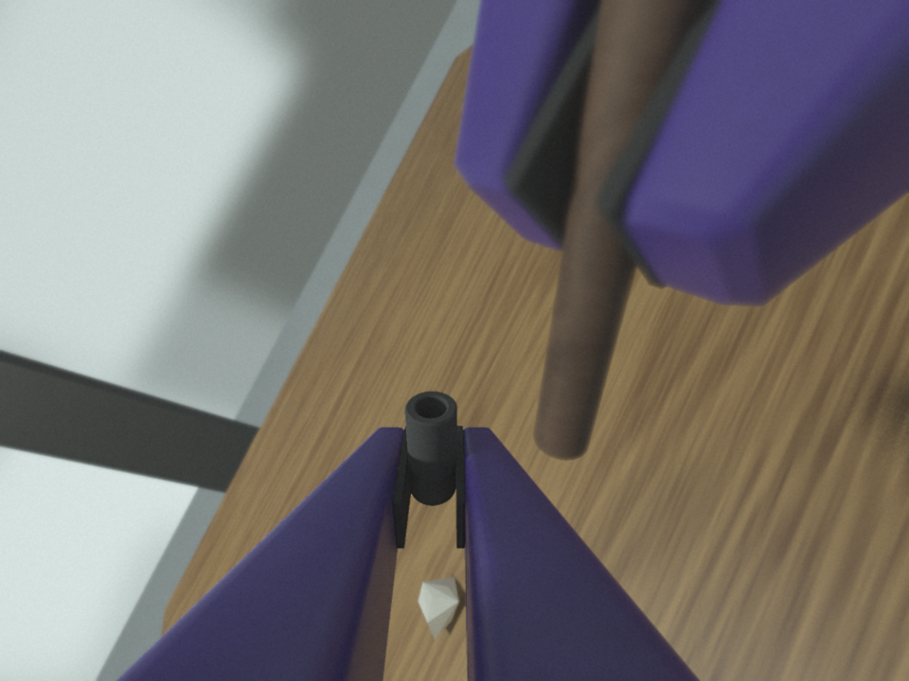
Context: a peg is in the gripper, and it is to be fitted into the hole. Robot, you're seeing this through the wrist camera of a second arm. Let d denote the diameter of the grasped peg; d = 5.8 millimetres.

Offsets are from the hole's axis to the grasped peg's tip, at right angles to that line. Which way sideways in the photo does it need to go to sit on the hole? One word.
left
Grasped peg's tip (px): (560, 438)
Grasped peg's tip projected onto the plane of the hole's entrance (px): (539, 544)
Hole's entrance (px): (431, 406)

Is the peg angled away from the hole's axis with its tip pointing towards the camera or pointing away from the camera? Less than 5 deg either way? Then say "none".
none

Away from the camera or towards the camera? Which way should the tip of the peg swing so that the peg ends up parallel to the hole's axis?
Towards
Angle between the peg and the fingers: 40 deg
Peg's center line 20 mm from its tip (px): (597, 265)
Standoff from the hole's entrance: 0.0195 m
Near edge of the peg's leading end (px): (564, 459)

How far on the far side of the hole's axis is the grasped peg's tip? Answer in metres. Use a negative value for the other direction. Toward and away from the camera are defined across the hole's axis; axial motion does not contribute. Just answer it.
-0.0262

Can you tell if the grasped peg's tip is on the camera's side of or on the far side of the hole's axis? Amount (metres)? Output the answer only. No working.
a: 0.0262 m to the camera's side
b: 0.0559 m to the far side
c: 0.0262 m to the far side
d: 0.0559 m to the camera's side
a
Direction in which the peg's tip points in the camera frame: [-0.01, 0.83, 0.55]
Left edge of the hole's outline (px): (415, 405)
